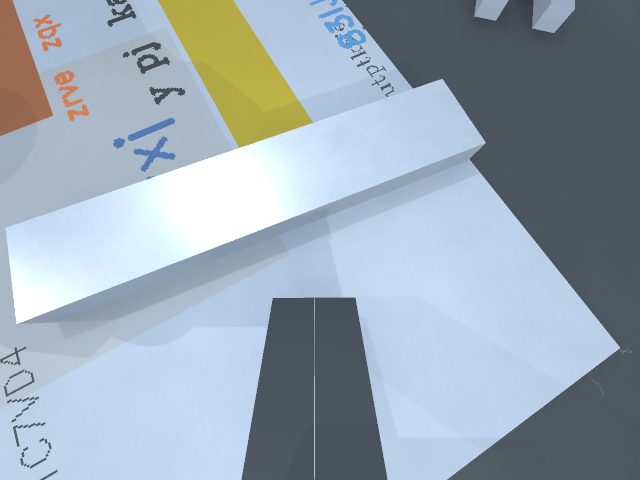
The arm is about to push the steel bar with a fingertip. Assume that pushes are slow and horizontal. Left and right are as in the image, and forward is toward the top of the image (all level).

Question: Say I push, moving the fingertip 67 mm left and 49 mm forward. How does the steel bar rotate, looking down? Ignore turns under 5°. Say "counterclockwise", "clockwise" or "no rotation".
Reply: clockwise

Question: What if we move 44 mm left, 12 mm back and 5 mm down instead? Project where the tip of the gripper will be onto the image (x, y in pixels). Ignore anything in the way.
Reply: (190, 344)
